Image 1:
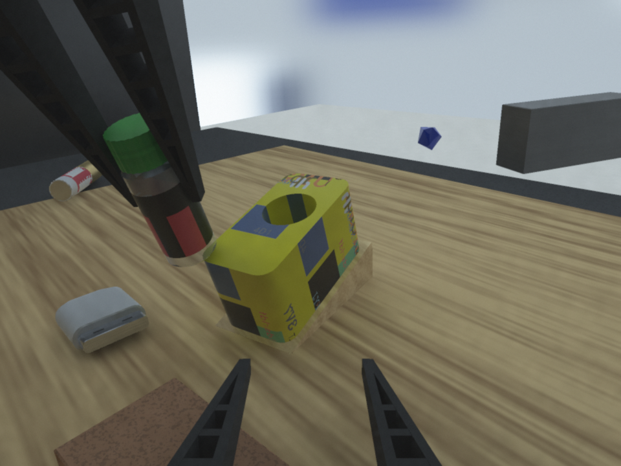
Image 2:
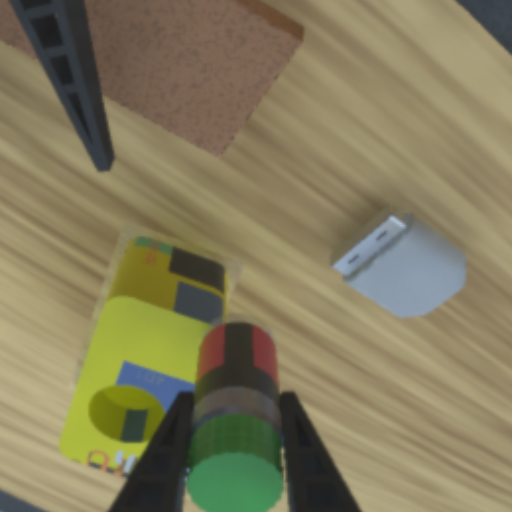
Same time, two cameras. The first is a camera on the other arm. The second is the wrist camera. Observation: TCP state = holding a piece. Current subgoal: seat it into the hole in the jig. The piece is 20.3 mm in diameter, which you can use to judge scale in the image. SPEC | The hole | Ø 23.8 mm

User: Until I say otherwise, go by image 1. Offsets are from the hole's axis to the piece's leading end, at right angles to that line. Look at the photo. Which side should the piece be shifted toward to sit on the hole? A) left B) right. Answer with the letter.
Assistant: B
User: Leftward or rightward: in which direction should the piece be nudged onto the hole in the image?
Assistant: Rightward
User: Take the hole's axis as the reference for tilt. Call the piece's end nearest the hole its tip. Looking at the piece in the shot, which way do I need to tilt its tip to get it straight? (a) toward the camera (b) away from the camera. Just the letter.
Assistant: a
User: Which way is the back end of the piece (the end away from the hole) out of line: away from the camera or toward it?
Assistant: Toward it
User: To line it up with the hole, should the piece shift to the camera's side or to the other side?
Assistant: the other side
